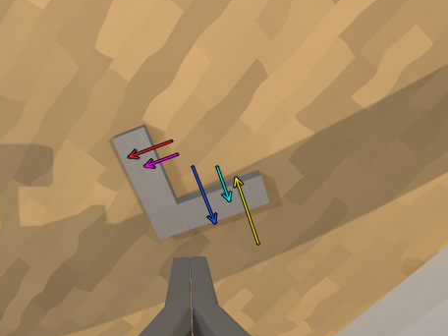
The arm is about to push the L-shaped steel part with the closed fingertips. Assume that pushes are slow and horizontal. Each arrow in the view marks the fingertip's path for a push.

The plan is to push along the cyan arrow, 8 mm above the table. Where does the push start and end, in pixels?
From (217, 166) to (229, 200)

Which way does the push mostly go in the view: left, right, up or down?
down

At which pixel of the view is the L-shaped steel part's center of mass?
(183, 191)

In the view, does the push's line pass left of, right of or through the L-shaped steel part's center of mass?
Right of it

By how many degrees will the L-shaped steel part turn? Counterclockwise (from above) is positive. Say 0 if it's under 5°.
-20
